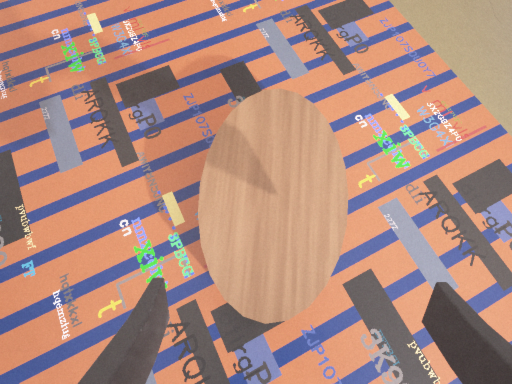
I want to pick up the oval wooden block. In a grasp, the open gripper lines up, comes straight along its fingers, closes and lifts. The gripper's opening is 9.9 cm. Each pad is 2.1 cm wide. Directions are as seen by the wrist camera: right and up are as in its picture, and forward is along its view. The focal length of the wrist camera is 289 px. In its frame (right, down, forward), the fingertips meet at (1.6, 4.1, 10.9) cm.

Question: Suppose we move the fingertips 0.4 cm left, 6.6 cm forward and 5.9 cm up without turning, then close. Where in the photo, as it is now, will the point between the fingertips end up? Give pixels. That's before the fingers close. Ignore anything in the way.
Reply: (275, 162)

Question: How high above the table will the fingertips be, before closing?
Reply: 3.8 cm

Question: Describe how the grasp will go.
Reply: It's held firmly, and lifts cleanly.

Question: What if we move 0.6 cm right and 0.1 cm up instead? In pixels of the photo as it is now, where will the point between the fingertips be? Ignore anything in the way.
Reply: (313, 299)

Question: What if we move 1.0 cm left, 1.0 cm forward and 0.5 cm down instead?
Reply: (269, 303)

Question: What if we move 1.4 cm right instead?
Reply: (334, 301)

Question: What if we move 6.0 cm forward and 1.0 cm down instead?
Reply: (283, 280)

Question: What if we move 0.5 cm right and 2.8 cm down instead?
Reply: (311, 376)
